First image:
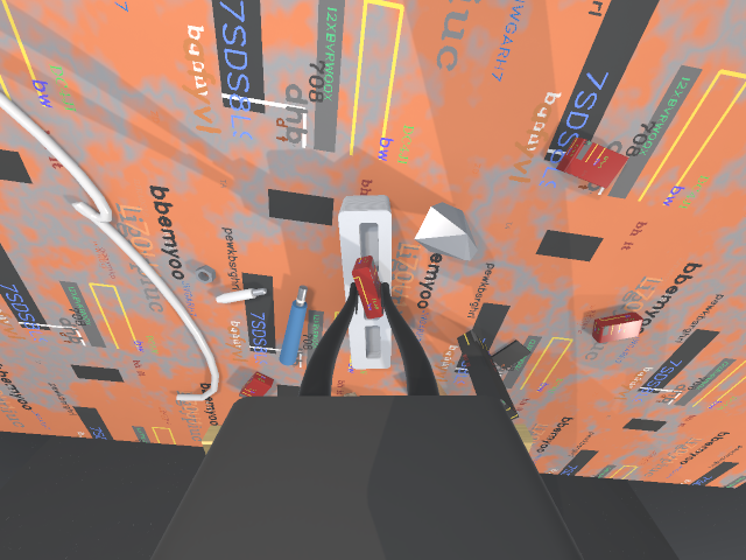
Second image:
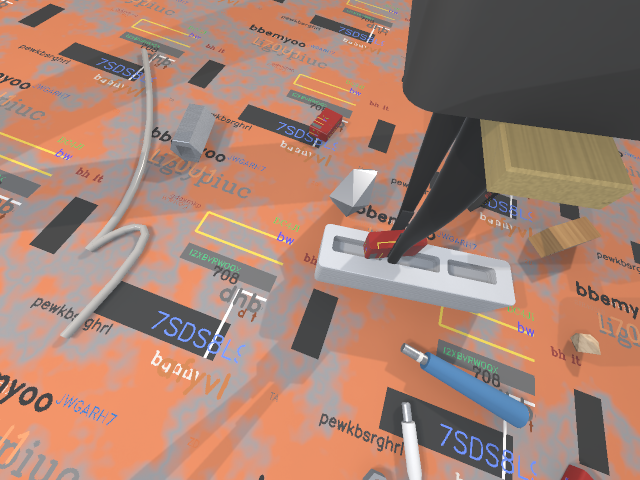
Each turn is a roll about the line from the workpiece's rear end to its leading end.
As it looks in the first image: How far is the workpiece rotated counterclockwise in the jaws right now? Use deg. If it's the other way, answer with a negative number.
16

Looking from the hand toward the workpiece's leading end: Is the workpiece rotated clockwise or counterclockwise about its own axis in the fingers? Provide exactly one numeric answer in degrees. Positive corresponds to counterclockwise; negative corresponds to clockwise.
16

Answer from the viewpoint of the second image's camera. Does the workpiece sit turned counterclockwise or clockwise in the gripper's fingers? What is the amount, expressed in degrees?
Counterclockwise, 16°
